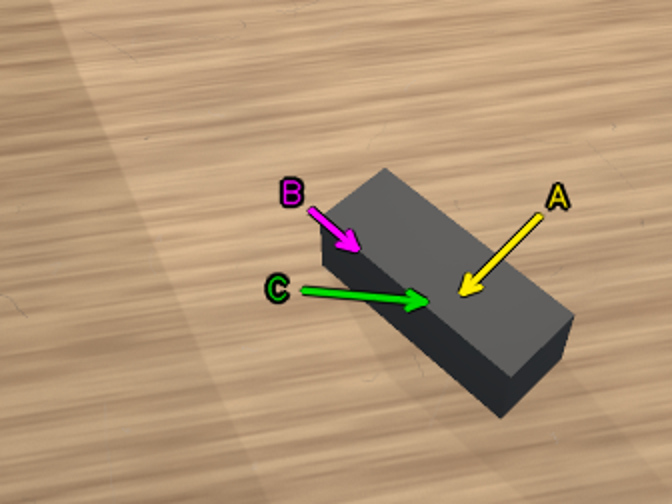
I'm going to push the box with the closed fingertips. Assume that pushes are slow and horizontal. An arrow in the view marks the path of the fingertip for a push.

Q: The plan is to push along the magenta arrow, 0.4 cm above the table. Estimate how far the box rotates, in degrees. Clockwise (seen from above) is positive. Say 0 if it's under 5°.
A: 0
